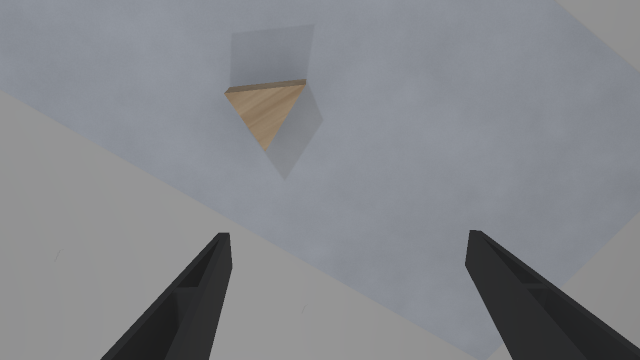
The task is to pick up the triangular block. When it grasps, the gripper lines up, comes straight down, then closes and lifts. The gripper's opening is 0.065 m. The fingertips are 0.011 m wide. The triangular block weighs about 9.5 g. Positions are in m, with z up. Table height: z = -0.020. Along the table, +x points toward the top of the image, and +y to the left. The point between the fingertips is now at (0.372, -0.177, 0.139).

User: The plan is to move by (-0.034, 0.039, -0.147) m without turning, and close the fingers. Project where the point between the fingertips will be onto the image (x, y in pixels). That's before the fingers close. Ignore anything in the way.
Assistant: (264, 173)

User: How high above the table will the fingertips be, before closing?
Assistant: 0.012 m

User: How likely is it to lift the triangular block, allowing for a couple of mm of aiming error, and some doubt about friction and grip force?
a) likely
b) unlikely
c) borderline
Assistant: b
